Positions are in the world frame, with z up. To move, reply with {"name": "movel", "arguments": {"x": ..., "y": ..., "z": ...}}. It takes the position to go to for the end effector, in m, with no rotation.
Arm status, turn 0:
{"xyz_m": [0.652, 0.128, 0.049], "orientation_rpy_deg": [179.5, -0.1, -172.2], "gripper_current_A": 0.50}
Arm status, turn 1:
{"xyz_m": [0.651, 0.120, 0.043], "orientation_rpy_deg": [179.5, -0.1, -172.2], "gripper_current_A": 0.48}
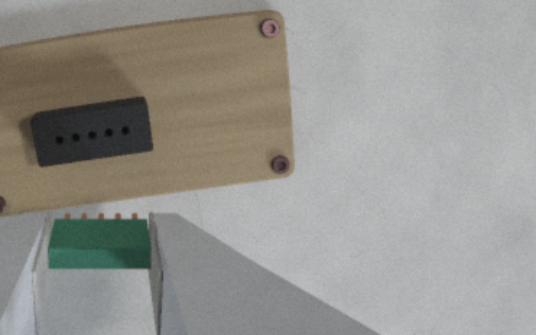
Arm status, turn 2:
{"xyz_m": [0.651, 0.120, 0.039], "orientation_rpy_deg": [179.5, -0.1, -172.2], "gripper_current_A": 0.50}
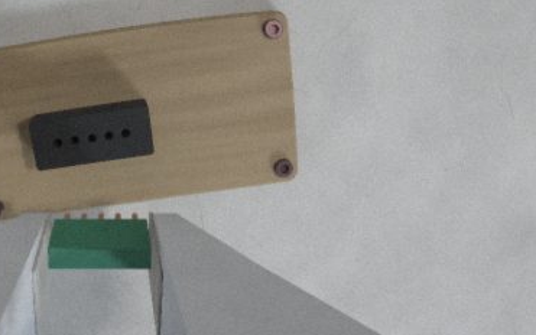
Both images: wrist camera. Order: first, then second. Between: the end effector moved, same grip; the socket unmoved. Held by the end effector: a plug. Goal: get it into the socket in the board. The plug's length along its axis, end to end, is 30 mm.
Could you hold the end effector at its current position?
{"name": "movel", "arguments": {"x": 0.651, "y": 0.120, "z": 0.039}}
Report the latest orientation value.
[179.5, -0.1, -172.2]
